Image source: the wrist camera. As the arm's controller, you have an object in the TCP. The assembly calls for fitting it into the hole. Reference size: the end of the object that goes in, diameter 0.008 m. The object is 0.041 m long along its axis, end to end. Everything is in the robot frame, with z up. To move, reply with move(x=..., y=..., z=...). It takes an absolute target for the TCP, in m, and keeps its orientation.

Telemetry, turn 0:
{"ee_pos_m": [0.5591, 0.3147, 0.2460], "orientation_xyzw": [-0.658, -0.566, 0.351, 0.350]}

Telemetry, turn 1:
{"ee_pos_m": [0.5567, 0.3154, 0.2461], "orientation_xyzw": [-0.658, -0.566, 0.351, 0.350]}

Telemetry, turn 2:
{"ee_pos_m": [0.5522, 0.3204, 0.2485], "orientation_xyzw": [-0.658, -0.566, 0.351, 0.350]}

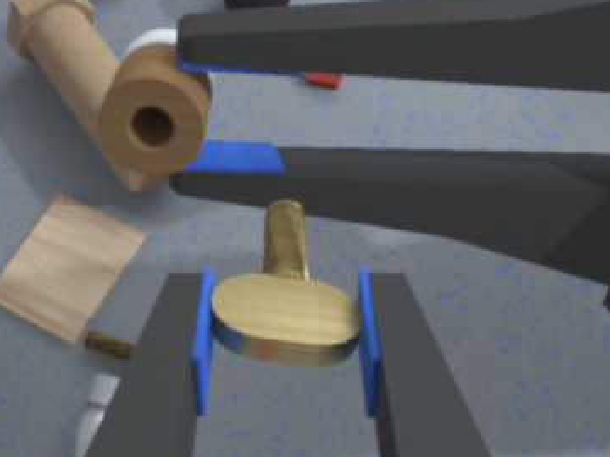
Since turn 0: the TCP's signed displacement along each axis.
[-0.0069, 0.0057, 0.0025]
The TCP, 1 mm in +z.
move(x=0.5522, y=0.3204, z=0.2495)
